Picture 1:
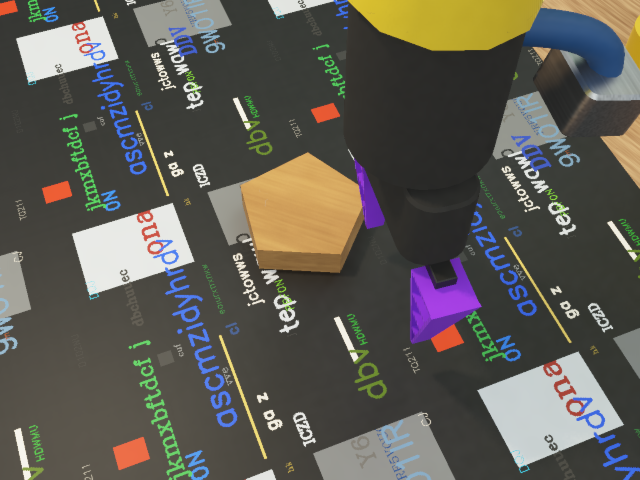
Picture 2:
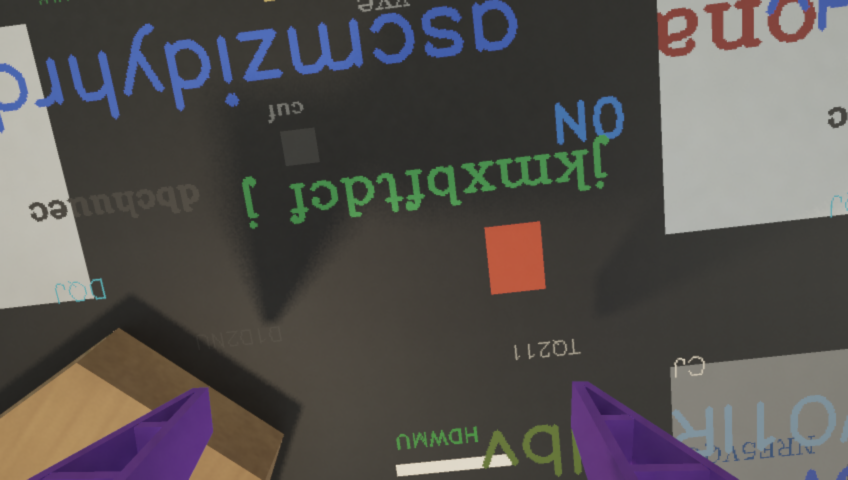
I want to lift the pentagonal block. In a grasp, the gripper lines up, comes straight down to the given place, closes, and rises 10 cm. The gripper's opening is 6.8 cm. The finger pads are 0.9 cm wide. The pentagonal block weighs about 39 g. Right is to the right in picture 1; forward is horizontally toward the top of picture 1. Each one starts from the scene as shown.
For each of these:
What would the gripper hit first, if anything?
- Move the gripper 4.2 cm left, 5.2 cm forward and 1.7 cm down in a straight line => The pentagonal block
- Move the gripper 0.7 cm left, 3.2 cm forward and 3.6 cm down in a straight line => The pentagonal block
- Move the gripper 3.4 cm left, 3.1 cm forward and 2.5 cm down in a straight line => The pentagonal block
